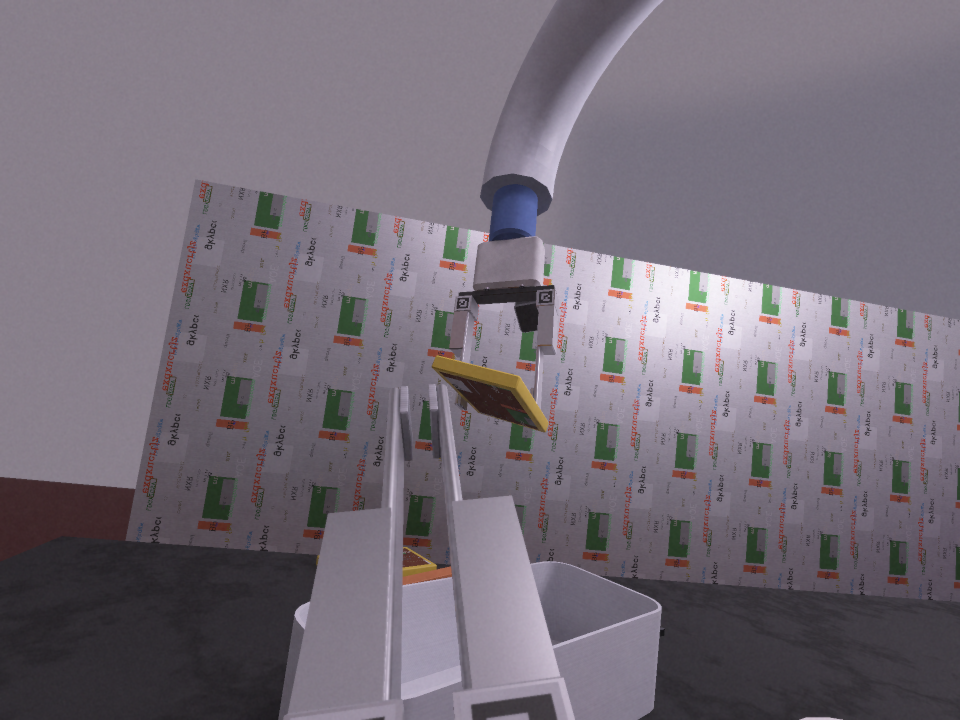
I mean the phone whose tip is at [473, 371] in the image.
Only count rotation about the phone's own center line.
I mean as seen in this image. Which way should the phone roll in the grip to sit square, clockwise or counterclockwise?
counterclockwise
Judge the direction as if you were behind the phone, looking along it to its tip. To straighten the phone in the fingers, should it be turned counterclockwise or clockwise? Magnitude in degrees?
15° clockwise
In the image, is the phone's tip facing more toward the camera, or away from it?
toward
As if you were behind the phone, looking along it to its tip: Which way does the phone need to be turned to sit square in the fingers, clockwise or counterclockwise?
clockwise
